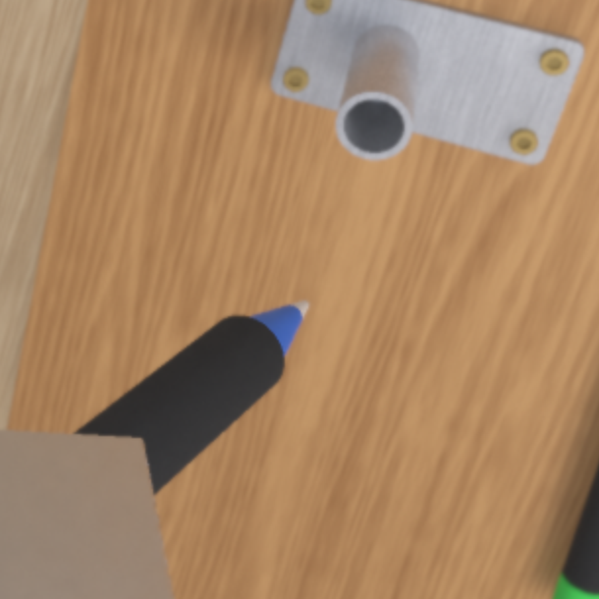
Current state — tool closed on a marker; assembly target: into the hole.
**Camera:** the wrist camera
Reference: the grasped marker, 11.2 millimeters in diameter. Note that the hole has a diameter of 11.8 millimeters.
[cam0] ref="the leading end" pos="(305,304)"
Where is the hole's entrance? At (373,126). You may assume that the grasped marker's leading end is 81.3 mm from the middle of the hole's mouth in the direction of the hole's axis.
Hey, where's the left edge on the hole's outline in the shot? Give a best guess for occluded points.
(343,120)
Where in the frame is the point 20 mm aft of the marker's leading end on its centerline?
(247,352)
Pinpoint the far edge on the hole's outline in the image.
(368,152)
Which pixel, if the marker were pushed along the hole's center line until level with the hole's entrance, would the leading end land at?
(348,112)
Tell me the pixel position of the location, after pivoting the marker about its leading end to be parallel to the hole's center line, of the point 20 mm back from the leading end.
(289,374)
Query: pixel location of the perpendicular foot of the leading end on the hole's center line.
(339,323)
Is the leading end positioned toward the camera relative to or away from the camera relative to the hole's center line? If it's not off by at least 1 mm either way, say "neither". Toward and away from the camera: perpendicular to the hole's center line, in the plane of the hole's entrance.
toward
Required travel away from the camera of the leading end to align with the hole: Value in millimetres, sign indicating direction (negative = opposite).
2
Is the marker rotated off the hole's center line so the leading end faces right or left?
right
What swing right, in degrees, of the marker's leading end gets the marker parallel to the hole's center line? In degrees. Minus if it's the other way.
-17.3
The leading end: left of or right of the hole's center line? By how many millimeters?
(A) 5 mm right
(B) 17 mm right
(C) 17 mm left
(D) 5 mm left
D
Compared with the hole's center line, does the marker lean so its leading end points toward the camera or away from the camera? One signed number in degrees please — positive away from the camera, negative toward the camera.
3.9
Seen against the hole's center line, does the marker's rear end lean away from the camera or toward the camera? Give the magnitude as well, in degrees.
3.9° toward
